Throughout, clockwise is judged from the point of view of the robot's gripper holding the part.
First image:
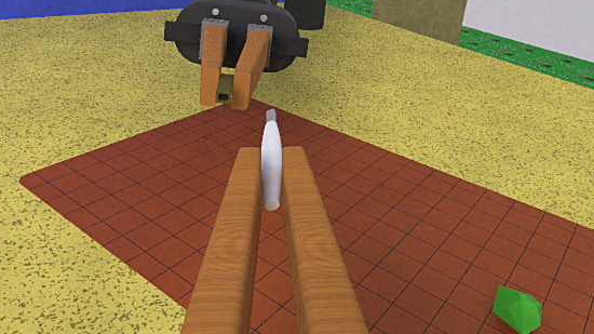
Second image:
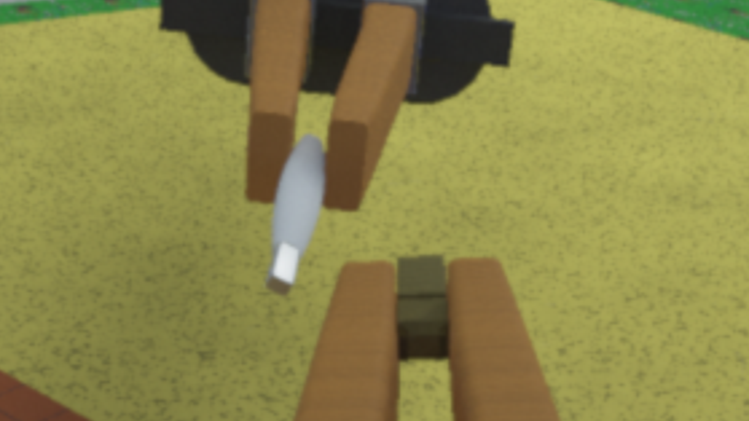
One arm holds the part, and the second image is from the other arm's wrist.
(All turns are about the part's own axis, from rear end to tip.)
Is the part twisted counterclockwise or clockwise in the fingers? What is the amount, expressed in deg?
23° counterclockwise

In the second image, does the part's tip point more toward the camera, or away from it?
Toward

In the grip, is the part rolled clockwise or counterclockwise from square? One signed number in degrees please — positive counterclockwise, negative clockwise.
23
